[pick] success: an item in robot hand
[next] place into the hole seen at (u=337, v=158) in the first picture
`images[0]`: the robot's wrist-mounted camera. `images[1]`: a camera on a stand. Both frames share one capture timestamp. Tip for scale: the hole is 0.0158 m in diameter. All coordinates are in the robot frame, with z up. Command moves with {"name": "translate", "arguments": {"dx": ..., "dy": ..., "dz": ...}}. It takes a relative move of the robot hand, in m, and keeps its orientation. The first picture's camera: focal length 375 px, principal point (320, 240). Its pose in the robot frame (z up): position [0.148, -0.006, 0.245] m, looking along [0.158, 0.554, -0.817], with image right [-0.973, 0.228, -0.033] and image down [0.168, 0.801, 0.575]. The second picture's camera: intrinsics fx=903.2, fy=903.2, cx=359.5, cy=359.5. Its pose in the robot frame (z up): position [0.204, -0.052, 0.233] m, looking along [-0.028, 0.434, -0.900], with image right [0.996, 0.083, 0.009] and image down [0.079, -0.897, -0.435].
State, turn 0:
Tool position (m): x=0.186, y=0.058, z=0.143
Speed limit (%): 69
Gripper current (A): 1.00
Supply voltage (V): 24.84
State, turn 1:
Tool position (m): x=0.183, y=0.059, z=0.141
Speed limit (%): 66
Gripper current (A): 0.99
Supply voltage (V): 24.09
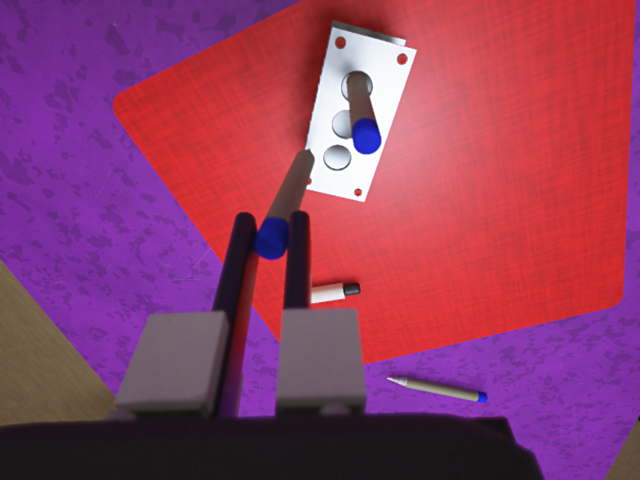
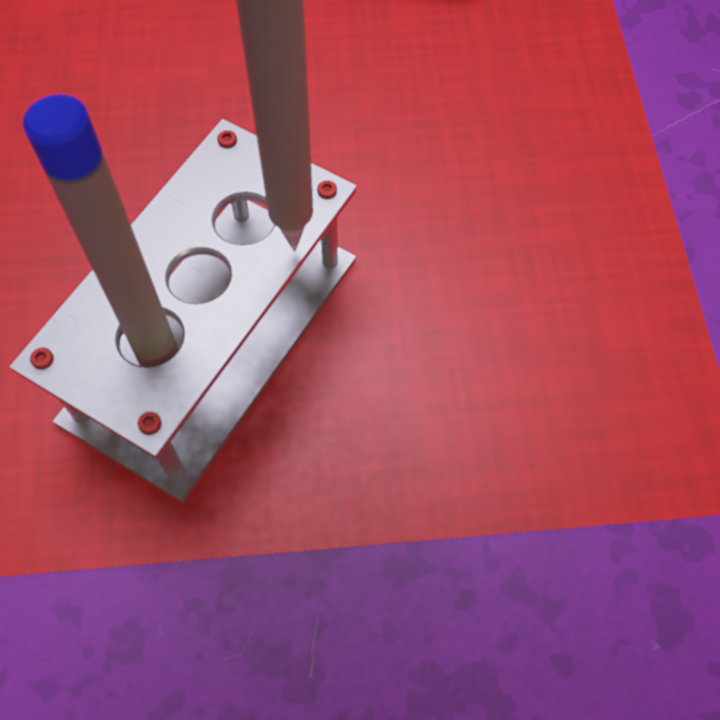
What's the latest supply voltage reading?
24.09 V
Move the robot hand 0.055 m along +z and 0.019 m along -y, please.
{"name": "translate", "arguments": {"dx": 0.000, "dy": -0.019, "dz": 0.055}}
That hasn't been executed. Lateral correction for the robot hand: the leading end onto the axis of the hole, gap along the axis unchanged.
{"name": "translate", "arguments": {"dx": -0.014, "dy": 0.010, "dz": 0.000}}
